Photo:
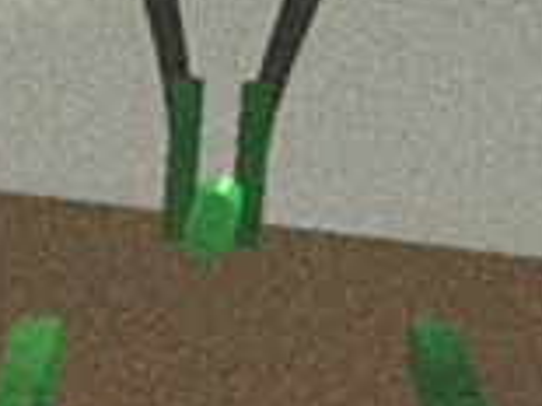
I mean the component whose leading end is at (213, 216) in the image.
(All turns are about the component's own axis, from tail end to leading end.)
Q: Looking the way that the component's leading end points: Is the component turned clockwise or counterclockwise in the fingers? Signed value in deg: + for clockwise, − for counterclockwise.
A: -11.5
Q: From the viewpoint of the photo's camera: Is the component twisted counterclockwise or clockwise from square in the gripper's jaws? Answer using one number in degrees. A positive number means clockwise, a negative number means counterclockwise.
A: 11.5
